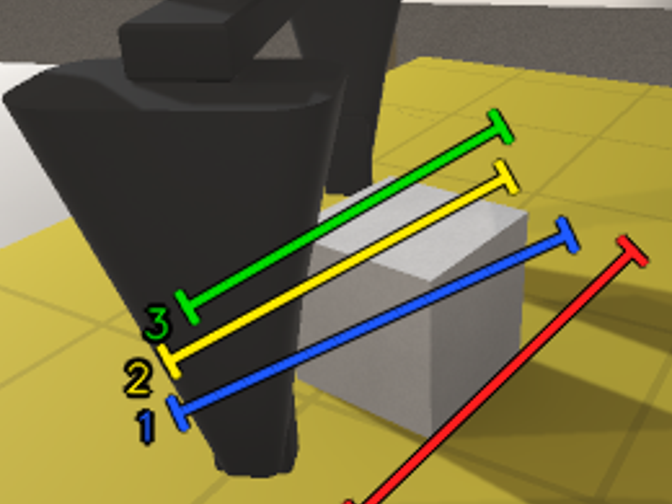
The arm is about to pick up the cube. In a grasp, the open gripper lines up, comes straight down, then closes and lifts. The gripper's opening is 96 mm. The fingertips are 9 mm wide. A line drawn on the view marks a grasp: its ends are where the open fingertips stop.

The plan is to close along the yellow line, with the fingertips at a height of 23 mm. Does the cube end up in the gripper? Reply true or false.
true
